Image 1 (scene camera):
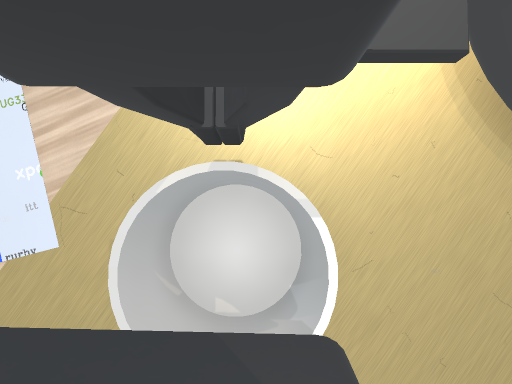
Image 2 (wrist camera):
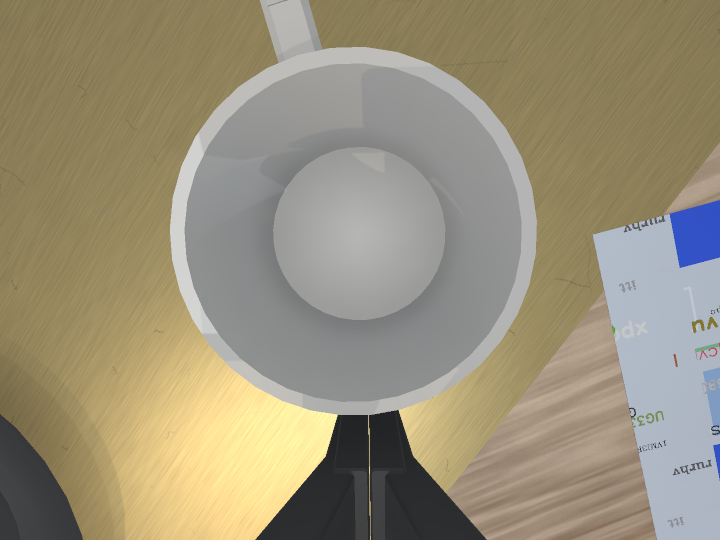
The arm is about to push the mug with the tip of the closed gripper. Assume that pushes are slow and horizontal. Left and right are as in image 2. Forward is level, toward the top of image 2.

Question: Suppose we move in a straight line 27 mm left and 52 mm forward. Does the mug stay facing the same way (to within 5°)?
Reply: No

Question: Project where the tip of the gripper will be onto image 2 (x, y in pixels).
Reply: (286, 284)

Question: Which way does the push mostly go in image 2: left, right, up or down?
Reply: up
